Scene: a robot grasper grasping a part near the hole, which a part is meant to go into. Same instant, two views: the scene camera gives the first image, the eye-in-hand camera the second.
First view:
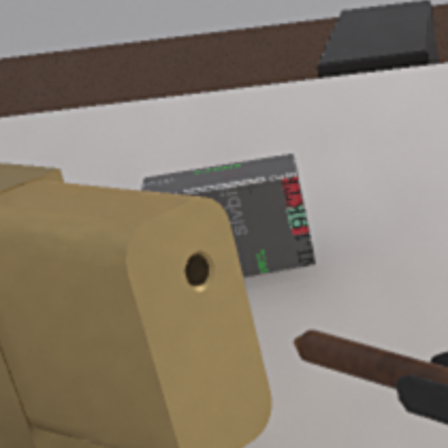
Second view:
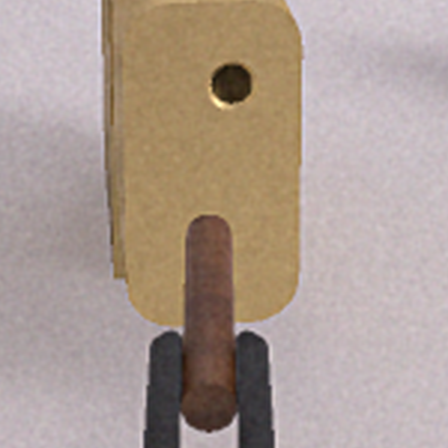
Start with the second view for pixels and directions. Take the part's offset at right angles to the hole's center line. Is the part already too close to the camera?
No
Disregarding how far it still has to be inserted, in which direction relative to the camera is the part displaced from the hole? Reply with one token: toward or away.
away
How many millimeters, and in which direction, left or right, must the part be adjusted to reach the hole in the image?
6.9 mm, right
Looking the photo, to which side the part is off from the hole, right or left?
Left
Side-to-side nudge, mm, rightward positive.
6.9 mm
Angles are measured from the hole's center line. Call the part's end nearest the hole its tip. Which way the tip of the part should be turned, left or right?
It should be turned to the left.
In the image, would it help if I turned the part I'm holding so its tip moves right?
No
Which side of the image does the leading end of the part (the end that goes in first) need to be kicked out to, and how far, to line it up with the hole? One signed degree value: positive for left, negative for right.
6°
